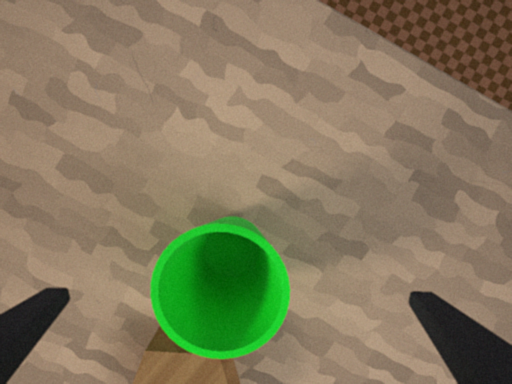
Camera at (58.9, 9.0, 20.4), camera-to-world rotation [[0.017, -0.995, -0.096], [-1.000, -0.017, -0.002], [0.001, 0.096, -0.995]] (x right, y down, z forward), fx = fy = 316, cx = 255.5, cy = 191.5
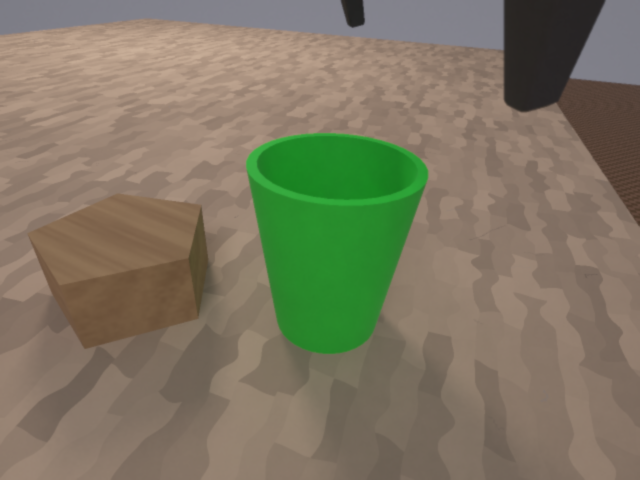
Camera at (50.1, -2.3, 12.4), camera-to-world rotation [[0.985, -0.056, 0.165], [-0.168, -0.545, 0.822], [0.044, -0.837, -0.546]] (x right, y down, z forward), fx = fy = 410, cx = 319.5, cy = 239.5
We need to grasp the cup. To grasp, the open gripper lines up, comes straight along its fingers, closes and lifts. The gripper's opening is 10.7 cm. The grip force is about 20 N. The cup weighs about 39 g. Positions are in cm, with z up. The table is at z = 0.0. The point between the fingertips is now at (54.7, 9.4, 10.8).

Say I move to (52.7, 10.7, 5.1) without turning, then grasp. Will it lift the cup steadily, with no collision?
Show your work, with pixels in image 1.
Open fingertips: (112, 284) and (326, 286)
Their height above the table: 5.1 cm
Way in: clear.
The fingers overlap it by 2.1 cm from their tips.
Width at the pads: 5.7 cm
Once gripped, the pads press on it about 20° from head-on.
Weight: about 39 g
Center of mass: (227, 265)
The pads can hold that.
Answer: Yes
